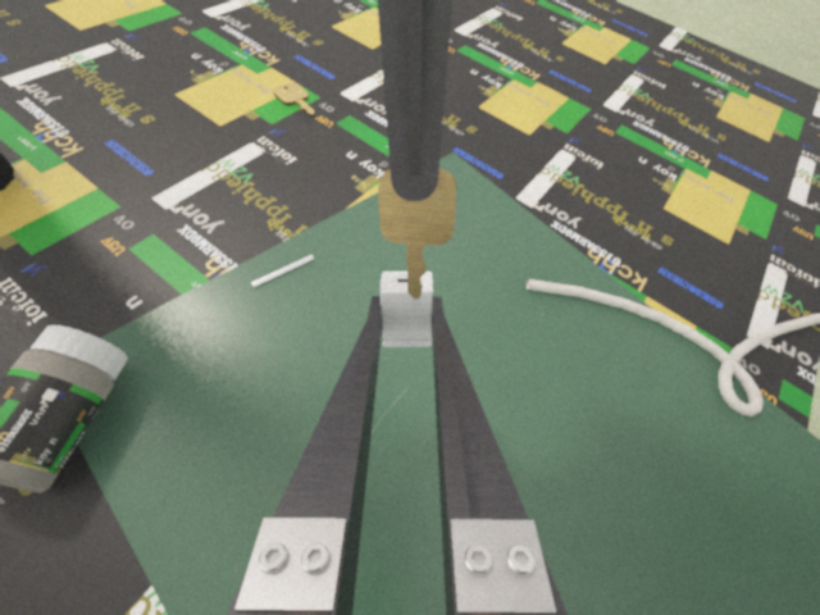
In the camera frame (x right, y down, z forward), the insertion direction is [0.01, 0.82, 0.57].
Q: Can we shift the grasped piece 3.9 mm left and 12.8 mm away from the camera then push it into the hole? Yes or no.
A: No. Twist the grasped piece 7.2° counterclockwise, as seen from its back end. Then make that move, and slide it straight in.
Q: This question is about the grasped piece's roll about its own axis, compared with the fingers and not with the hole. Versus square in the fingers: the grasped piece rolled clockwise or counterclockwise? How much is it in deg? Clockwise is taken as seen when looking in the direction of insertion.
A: Hard to tell from this view: probably between 35.0° clockwise and 1.0° clockwise. A closer look or another angle would help.
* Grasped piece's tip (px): (416, 297)
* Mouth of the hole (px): (406, 280)
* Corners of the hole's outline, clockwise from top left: (397, 278), (416, 278), (416, 282), (397, 282)
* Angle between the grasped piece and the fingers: 0.0°
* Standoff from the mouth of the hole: 0.1 mm
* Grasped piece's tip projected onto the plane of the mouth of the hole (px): (416, 297)
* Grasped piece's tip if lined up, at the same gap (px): (406, 280)
